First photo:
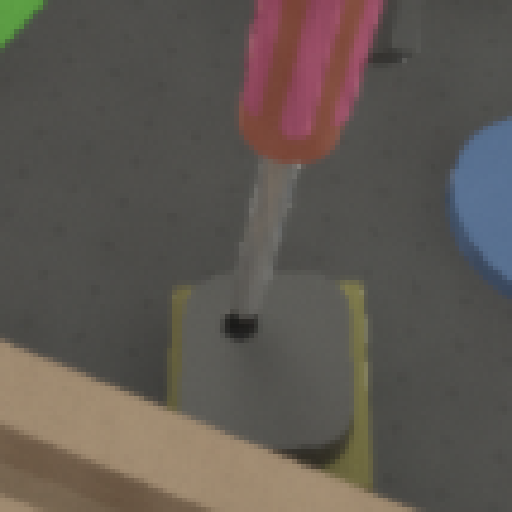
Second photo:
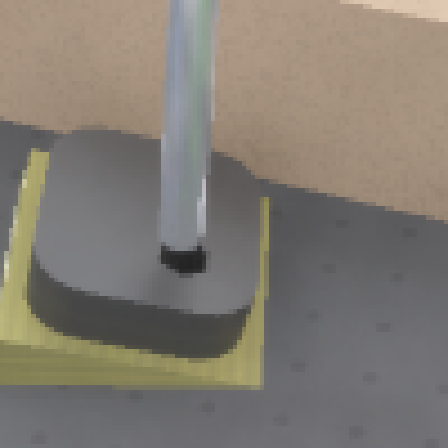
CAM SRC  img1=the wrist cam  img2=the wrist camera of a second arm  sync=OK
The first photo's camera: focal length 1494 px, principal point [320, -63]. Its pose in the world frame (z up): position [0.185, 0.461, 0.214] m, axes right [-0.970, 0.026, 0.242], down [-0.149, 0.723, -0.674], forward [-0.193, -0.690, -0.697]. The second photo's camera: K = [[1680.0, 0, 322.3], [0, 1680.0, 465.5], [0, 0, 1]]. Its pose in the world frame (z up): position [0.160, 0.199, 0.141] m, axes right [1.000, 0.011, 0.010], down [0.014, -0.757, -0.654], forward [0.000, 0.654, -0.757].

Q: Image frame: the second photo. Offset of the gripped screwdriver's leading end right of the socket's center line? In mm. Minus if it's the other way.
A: -0.9
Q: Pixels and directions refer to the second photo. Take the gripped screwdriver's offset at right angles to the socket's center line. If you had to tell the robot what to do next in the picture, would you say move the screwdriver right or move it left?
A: I'd say move it right.
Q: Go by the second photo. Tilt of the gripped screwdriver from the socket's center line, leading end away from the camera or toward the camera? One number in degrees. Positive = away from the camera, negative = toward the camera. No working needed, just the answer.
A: -1
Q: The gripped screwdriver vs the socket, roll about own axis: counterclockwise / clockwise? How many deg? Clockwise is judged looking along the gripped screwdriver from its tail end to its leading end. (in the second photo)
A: Hard to tell from this view: probably between 25° clockwise and 11° counterclockwise. I'd look again from closer, or from another side.
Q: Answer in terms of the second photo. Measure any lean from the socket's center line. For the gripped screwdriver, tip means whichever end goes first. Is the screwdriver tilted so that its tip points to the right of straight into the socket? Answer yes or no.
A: yes
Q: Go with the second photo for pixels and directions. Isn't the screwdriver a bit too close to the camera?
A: Yes
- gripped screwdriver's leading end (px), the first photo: [245, 304]
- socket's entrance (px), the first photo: [239, 323]
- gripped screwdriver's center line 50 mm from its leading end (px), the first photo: [290, 117]
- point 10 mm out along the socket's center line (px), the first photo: [237, 289]
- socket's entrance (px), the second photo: [184, 256]
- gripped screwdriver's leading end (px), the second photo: [180, 239]
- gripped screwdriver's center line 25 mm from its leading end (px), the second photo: [191, 49]
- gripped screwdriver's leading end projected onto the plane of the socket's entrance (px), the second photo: [174, 262]
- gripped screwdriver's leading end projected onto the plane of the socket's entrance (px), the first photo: [246, 316]
